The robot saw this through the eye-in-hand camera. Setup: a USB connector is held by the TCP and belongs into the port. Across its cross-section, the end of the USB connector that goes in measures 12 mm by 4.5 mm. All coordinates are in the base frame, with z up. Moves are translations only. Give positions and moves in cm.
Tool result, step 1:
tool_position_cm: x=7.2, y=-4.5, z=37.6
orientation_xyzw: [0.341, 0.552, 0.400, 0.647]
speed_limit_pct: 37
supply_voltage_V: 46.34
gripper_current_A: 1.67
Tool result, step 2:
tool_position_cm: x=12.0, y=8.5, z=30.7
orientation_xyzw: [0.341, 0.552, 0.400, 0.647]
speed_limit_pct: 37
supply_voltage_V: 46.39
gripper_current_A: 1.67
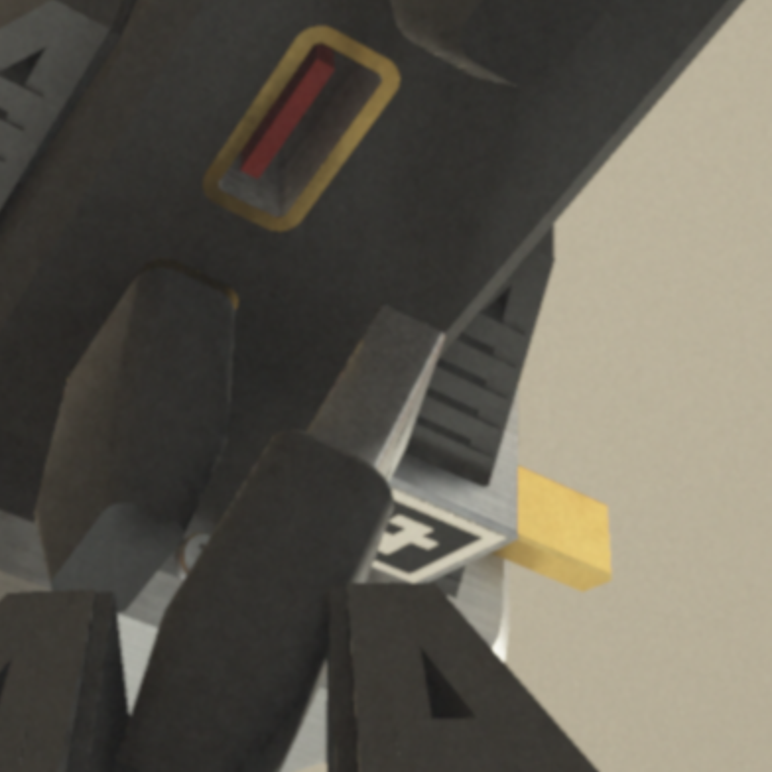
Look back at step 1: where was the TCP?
x=7.2, y=-4.5, z=37.6
